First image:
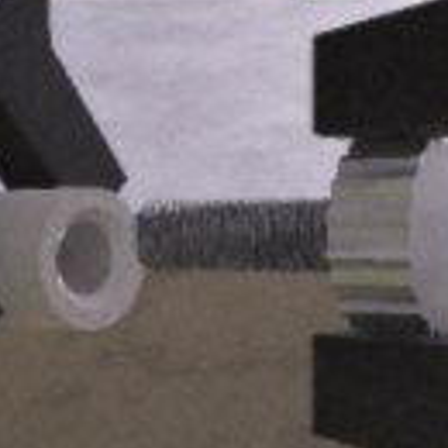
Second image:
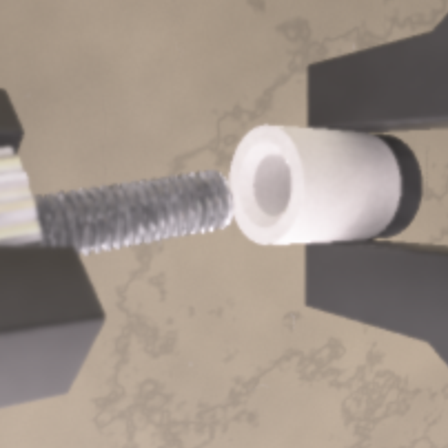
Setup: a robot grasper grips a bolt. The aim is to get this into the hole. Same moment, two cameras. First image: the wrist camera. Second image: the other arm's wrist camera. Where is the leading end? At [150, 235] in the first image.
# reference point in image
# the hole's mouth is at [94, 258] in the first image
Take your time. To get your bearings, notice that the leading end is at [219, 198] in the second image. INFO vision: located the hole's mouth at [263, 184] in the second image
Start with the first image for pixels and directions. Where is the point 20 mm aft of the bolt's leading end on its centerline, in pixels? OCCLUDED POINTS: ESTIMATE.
[316, 235]

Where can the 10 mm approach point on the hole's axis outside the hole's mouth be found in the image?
[157, 260]

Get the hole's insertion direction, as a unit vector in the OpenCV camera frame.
[-0.76, 0.00, 0.65]

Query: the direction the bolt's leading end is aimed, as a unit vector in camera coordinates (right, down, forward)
[-0.87, 0.00, 0.50]

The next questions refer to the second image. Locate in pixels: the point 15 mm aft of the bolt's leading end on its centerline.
[108, 217]

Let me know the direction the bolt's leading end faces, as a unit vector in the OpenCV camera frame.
[0.86, -0.14, 0.49]

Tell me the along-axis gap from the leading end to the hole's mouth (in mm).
9

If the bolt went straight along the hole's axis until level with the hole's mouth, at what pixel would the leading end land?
[272, 198]

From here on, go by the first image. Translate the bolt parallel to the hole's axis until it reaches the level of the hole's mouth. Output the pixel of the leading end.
[96, 235]

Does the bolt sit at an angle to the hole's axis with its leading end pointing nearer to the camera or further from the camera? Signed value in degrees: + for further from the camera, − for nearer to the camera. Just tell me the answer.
-11

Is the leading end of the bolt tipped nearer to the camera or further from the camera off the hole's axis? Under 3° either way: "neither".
nearer

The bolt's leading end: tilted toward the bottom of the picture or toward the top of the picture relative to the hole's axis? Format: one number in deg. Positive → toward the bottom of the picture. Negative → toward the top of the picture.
0

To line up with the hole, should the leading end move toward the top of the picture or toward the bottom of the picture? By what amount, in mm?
3 mm down

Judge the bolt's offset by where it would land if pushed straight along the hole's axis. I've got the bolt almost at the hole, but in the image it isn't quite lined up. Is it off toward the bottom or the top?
top

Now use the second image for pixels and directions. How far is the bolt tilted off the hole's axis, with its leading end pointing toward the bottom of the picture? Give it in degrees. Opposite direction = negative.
-9

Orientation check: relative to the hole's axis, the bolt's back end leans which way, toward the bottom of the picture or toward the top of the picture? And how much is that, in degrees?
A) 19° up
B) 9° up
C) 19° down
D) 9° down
D
